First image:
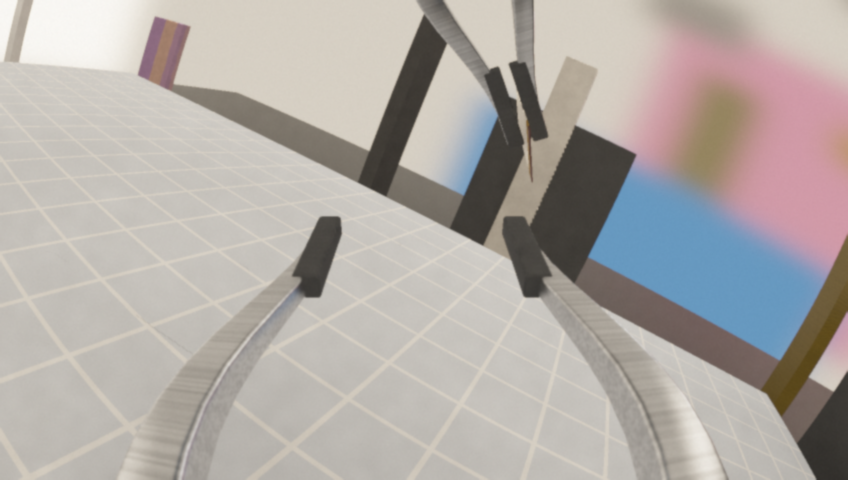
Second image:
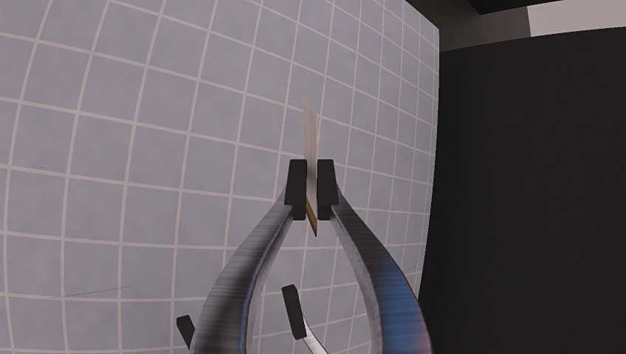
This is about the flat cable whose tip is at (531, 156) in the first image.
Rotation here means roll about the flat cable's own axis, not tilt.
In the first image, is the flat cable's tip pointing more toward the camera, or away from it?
toward

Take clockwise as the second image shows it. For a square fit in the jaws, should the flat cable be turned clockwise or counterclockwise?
clockwise
